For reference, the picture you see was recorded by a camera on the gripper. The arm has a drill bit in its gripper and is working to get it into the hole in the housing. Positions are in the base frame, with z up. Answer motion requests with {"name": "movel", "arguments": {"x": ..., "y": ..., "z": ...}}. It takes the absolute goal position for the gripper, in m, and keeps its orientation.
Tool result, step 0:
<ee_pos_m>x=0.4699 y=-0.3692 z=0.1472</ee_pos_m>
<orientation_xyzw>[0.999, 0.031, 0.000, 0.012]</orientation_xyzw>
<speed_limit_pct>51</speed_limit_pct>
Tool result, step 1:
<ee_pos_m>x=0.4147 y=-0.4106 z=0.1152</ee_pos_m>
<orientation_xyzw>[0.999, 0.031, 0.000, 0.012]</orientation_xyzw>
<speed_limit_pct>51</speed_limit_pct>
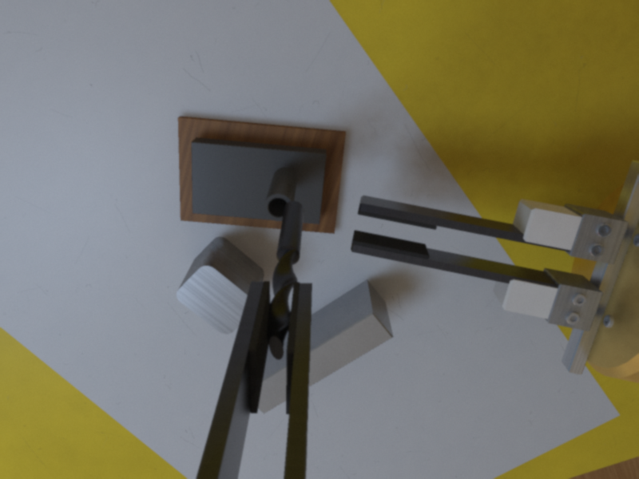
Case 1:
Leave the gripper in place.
{"name": "movel", "arguments": {"x": 0.4147, "y": -0.4106, "z": 0.1152}}

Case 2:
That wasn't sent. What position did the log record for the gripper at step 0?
x=0.4699 y=-0.3692 z=0.1472
